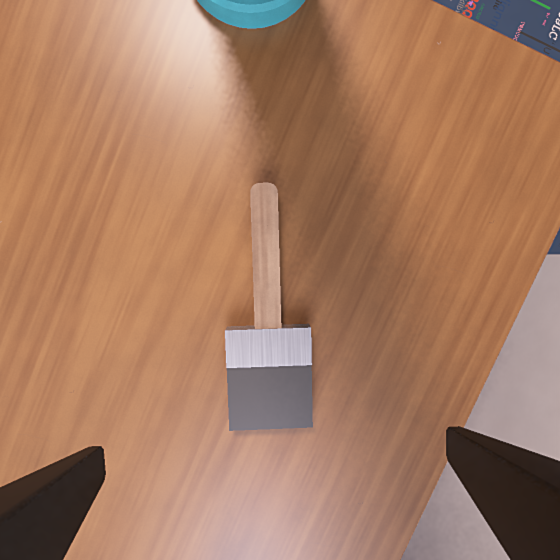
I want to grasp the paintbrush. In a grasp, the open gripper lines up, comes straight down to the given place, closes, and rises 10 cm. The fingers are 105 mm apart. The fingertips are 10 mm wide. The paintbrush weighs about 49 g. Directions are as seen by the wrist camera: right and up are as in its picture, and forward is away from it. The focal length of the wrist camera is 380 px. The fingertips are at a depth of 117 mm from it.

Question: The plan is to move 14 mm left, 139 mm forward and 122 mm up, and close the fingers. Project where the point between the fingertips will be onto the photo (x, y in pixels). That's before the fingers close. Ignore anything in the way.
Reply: [257, 176]

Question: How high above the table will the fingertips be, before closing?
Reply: 4 mm

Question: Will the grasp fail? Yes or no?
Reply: Yes

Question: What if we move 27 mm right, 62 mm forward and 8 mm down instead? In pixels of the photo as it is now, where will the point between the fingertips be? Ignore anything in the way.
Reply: [334, 408]

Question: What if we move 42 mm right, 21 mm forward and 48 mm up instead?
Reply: [391, 292]
